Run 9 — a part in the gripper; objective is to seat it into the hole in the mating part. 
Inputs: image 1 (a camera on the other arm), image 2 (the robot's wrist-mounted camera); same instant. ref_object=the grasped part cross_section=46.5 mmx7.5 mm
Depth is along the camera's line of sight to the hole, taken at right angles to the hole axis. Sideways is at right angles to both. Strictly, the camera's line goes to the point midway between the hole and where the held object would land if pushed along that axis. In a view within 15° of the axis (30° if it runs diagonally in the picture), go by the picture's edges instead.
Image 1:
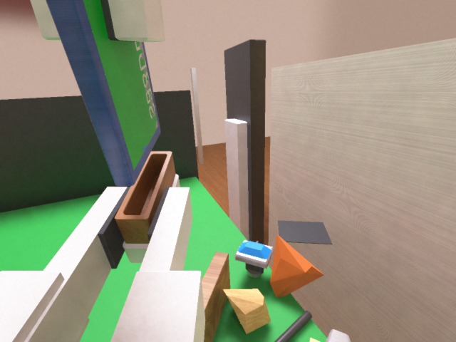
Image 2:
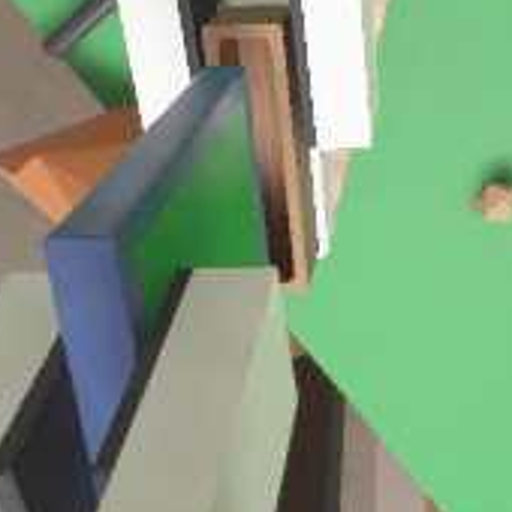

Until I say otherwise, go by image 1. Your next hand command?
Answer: It's lined up and straight, so guide it straight in.
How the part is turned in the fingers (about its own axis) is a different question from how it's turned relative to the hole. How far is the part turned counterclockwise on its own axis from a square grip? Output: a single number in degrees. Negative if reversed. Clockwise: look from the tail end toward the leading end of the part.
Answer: 0.0
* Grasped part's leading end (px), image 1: (142, 154)
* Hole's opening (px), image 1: (148, 179)
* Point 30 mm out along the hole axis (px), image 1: (134, 124)
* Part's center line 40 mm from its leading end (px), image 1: (118, 62)
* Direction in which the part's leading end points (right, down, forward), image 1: [0.00, 0.80, 0.60]
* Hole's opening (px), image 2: (257, 166)
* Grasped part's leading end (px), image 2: (240, 197)
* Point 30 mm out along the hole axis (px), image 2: (220, 234)
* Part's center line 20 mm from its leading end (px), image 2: (212, 248)
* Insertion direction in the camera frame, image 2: [-0.02, -0.40, 0.92]
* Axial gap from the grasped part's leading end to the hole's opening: 15.0 mm
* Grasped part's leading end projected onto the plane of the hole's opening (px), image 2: (257, 166)
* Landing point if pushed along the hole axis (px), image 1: (148, 179)
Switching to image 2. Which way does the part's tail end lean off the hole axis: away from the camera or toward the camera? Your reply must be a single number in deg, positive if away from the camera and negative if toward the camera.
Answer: 0.0
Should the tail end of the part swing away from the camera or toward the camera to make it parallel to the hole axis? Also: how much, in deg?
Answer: 0.0 deg
